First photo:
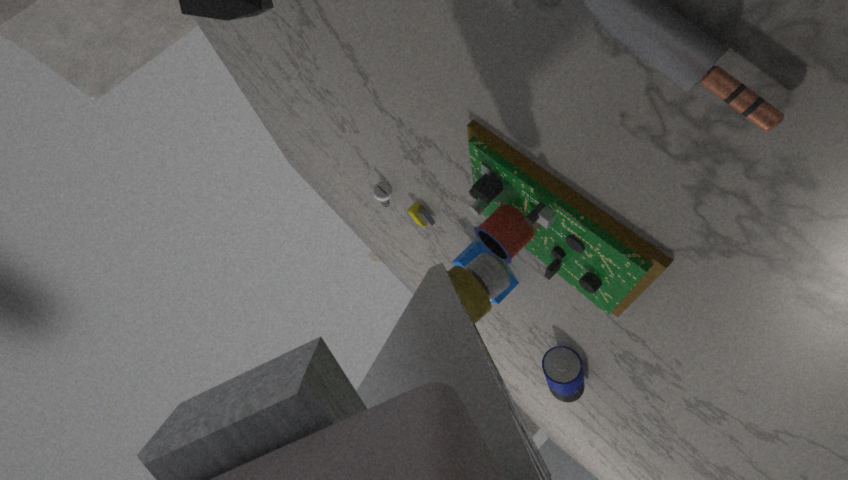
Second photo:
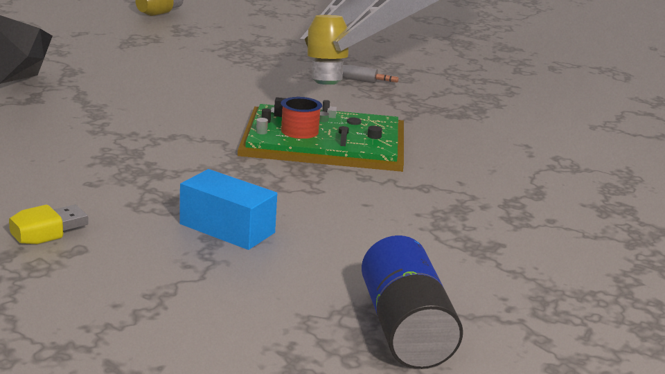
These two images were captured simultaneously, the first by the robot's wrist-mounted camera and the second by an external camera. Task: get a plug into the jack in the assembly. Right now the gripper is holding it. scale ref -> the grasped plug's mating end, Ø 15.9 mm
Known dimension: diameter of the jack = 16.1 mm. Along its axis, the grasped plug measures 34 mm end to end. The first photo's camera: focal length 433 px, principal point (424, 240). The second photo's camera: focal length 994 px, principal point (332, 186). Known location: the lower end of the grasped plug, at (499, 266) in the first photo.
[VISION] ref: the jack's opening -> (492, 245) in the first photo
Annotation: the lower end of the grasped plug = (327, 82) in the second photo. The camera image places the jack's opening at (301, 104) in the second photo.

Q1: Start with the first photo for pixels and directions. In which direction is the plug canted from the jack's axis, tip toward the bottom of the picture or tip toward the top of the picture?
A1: down

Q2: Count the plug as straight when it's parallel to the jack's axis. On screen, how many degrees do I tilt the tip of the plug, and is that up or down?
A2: 6°, up

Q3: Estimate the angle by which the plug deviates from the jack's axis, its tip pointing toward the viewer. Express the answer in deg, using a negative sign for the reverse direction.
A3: -9

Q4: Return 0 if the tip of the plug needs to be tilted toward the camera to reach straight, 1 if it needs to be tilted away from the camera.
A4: 0

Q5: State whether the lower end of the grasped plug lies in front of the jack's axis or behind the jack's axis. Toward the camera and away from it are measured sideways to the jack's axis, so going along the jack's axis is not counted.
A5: in front
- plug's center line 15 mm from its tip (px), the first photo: (469, 290)
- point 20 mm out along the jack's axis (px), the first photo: (458, 278)
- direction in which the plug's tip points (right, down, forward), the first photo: [0.77, -0.56, 0.30]
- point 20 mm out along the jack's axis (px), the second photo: (304, 66)
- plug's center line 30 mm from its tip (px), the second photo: (328, 24)
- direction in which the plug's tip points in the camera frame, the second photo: [-0.03, 0.96, 0.26]
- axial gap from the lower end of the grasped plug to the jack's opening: 8.4 mm
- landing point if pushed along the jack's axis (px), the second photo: (325, 98)
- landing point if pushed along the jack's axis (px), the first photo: (514, 251)
